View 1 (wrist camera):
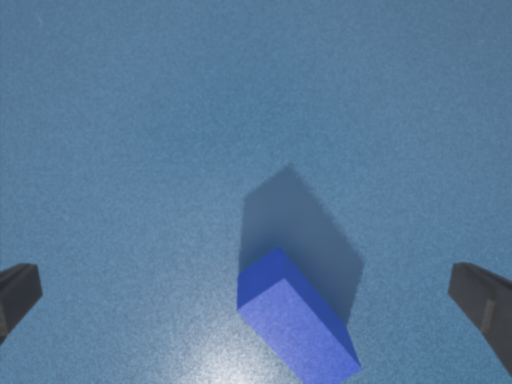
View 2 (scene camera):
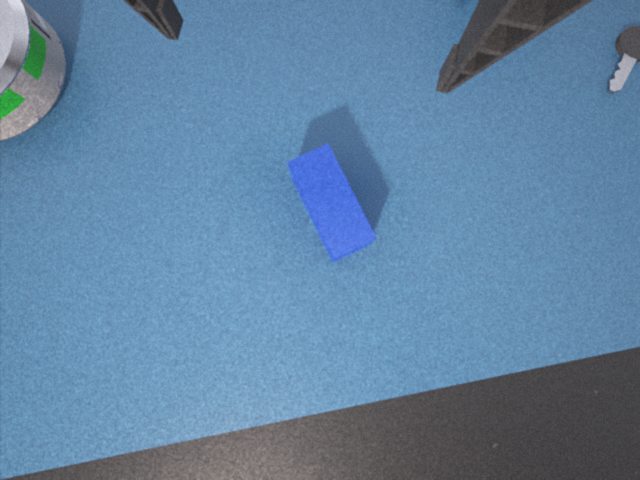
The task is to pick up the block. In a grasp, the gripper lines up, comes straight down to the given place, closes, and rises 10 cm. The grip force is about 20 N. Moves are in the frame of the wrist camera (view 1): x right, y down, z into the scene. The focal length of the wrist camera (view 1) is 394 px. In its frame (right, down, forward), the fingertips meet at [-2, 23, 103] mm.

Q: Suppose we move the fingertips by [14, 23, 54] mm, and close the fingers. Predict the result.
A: It's held firmly, and lifts cleanly.
